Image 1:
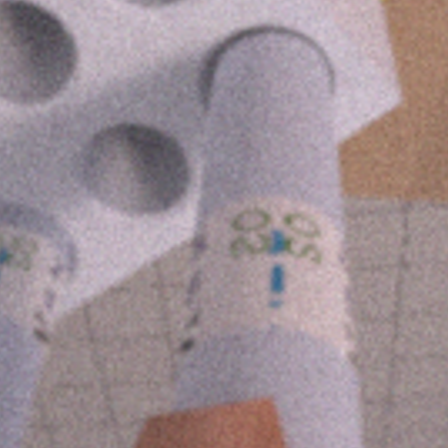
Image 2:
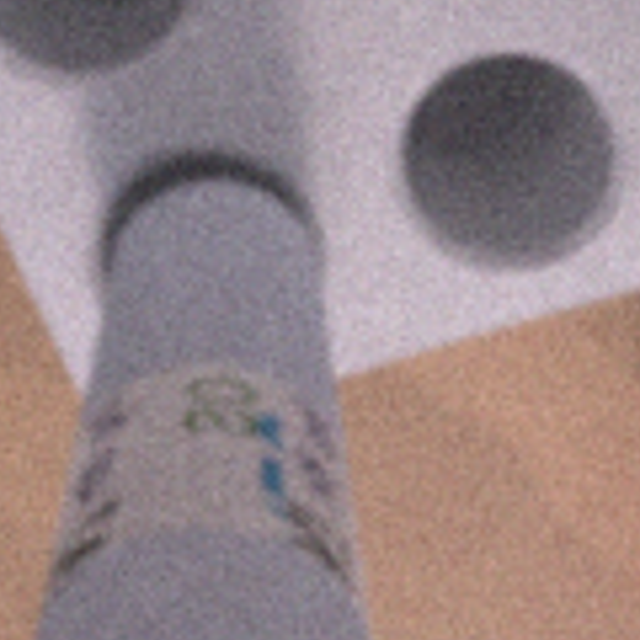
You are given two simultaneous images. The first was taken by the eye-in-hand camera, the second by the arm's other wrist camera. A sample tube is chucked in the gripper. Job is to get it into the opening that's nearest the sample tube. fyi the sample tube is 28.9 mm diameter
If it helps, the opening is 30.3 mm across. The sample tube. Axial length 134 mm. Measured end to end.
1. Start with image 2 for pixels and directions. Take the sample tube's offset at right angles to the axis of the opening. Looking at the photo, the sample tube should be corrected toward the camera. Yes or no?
Yes
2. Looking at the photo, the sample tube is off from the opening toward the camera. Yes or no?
No
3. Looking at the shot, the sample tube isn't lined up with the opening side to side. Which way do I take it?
Left
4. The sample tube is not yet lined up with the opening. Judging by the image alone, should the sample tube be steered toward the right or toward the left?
Toward the left
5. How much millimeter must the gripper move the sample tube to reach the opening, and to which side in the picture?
2 mm to the left
